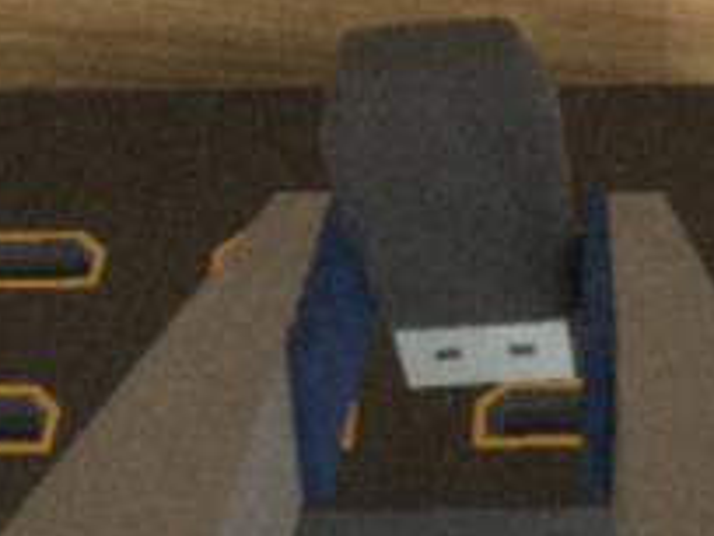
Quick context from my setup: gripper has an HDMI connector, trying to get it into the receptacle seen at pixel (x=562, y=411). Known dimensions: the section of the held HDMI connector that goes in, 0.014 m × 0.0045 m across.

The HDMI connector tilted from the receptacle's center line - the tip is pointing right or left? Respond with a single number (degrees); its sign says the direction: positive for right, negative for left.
6
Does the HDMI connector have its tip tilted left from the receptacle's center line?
No
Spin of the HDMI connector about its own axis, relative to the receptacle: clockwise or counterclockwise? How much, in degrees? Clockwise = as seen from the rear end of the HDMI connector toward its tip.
Clockwise, 1°
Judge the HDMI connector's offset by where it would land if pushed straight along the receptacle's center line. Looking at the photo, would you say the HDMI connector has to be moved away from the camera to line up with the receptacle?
Yes
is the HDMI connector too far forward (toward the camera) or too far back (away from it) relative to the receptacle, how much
too far forward, 2.3 mm
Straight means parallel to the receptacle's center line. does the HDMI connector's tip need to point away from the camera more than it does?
yes
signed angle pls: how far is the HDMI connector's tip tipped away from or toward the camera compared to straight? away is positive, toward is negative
-6°
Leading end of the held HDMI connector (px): (493, 362)
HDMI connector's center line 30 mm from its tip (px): (437, 99)
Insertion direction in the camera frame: [0.00, 0.70, 0.71]
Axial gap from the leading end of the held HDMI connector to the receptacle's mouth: 12.7 mm
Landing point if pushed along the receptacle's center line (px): (498, 436)
